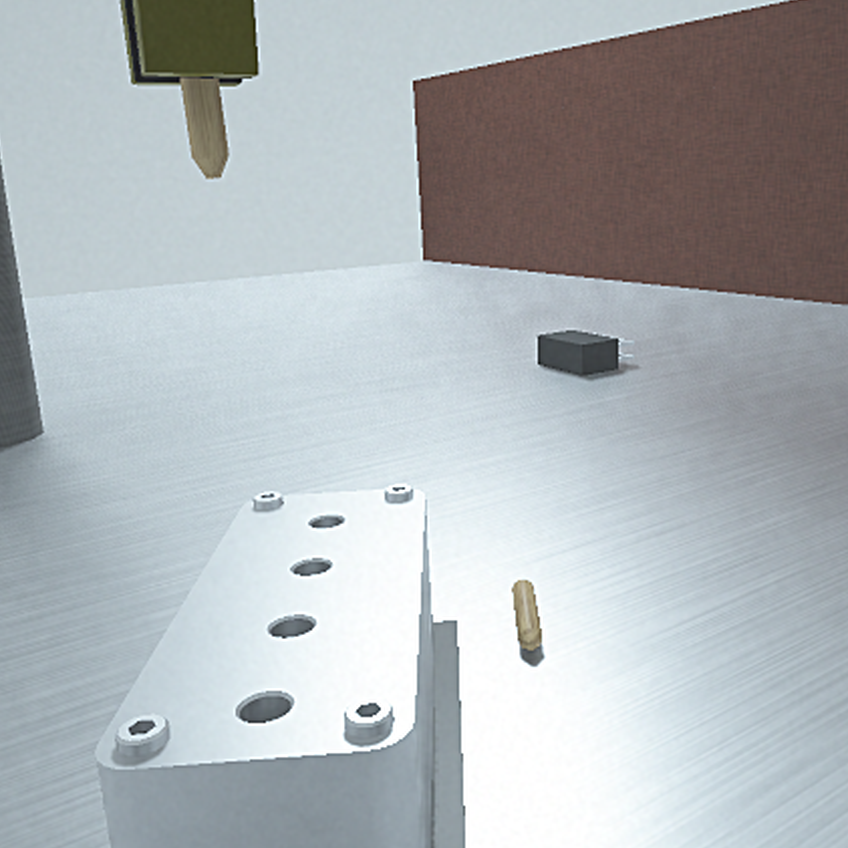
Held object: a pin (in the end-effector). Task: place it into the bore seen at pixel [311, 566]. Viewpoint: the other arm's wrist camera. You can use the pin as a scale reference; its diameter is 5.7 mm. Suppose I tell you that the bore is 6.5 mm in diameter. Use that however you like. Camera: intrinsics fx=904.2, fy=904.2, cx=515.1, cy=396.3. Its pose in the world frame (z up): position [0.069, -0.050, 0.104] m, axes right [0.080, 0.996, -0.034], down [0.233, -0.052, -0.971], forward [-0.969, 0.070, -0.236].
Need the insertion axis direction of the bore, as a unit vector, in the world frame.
[0.00, 0.00, -1.00]
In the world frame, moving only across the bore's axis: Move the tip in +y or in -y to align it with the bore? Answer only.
+y
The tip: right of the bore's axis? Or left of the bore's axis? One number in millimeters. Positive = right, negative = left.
-9.3
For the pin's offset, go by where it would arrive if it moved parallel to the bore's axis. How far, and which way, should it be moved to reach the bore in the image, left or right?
9.3 mm right
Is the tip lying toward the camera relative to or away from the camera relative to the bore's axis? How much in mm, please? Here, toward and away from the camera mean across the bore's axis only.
5.0 mm away
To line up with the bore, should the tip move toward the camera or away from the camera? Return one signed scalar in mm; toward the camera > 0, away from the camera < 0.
5.0
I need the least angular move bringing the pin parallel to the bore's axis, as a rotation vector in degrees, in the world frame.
[-2, 1, 0]
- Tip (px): (213, 178)
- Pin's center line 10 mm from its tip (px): (204, 113)
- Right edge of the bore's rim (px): (330, 564)
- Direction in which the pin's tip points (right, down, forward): [0.08, 0.97, 0.22]
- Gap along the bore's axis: 66.3 mm
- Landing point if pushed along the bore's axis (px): (256, 563)
